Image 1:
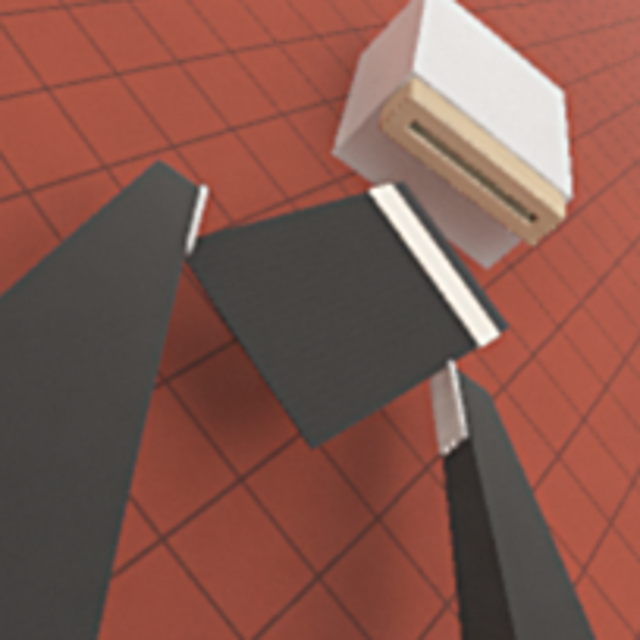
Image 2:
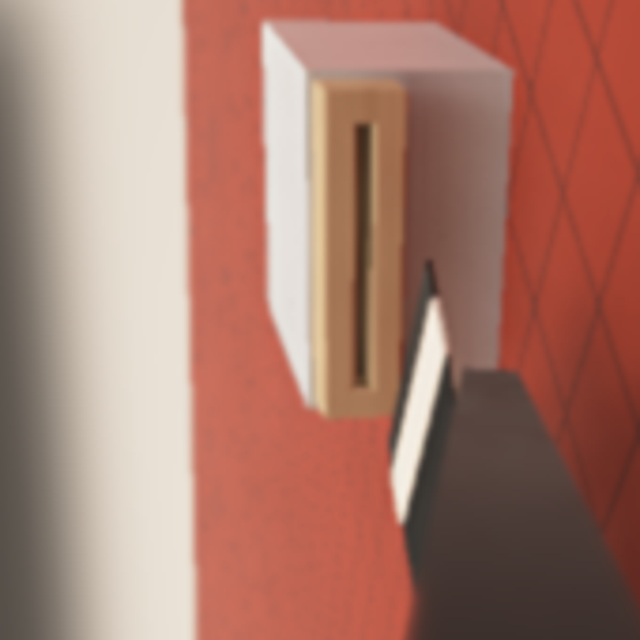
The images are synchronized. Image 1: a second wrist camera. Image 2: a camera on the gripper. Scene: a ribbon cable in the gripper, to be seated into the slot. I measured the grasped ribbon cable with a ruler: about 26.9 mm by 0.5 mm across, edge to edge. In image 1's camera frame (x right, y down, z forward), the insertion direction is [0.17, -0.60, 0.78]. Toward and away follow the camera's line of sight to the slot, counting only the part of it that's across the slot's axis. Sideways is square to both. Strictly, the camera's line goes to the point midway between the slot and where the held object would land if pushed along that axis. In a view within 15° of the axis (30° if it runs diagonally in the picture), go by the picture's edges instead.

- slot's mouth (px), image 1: [474, 174]
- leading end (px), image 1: [456, 254]
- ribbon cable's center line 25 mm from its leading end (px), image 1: [367, 291]
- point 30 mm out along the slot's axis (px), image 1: [465, 286]
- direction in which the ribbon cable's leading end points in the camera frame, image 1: [0.57, -0.19, 0.80]
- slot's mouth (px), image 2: [364, 262]
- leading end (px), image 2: [407, 358]
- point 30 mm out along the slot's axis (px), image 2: [420, 353]
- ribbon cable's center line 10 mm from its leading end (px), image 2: [422, 448]
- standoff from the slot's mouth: 24.4 mm
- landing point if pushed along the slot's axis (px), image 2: [363, 284]
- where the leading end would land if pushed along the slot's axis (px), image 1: [463, 165]
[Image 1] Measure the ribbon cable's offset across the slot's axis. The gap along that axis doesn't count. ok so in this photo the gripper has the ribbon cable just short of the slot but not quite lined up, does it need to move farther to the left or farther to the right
farther to the right
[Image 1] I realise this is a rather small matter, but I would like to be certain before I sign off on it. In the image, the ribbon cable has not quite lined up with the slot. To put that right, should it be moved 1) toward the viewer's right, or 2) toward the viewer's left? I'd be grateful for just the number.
1
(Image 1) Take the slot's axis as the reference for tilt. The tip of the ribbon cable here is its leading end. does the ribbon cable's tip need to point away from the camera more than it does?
no
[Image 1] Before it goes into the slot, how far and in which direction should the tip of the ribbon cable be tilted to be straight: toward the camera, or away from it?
23° toward the camera
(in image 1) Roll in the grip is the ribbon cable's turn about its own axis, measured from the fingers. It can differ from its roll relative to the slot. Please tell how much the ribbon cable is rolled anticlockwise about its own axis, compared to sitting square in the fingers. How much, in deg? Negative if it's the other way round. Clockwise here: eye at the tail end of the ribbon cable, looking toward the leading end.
0
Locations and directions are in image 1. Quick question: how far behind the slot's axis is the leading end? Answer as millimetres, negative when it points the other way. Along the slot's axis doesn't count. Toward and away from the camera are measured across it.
-1.5
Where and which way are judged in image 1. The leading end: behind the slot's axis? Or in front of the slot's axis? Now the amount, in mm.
1.5 mm in front
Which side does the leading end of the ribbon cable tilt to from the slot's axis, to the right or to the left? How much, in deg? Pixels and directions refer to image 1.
25° right
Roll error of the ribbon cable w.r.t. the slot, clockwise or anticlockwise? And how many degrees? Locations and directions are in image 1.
1° clockwise
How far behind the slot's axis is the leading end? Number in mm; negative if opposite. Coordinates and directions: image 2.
2.0
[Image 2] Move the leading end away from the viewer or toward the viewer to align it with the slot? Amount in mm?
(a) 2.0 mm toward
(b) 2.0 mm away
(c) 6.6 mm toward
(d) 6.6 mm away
a
